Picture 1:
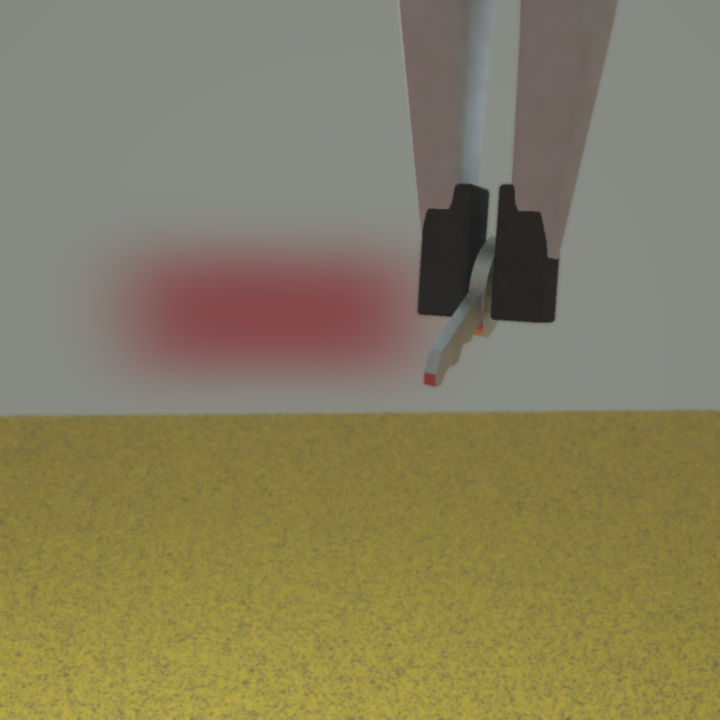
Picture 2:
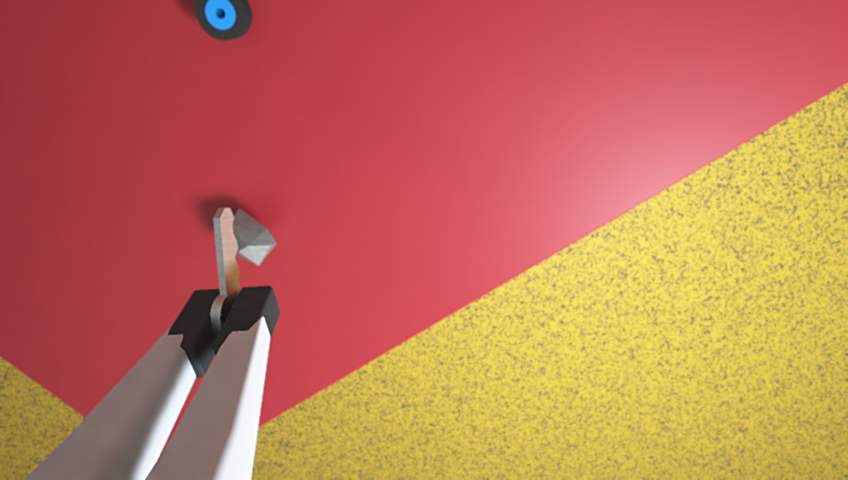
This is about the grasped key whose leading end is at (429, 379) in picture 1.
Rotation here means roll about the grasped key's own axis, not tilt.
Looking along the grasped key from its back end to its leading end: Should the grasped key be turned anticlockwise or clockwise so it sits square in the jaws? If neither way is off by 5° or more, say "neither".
clockwise
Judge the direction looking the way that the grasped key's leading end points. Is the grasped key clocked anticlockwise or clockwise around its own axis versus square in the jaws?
anticlockwise
